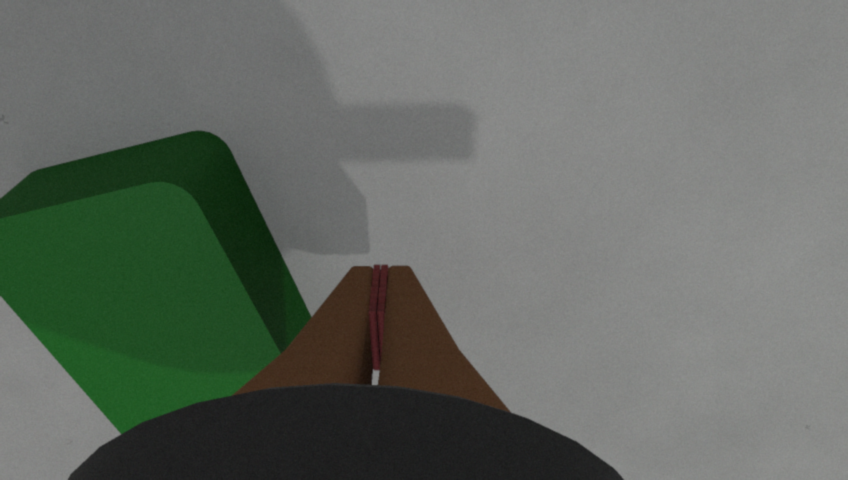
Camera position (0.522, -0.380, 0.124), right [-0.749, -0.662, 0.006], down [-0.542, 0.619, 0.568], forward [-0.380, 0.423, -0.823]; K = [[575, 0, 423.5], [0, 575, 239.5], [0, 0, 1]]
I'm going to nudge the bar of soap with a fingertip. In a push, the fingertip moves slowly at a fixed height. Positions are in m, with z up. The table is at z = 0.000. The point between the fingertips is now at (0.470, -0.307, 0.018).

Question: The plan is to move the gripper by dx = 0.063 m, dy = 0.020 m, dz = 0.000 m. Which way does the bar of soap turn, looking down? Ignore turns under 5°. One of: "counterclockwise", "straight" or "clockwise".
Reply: counterclockwise
